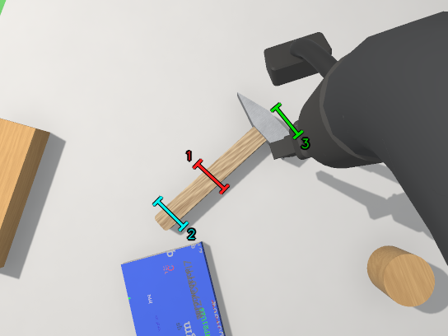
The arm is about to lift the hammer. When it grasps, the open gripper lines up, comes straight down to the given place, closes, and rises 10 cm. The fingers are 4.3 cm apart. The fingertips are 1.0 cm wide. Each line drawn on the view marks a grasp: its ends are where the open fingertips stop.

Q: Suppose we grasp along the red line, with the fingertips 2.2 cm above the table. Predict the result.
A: The fingers miss it, and close on air.
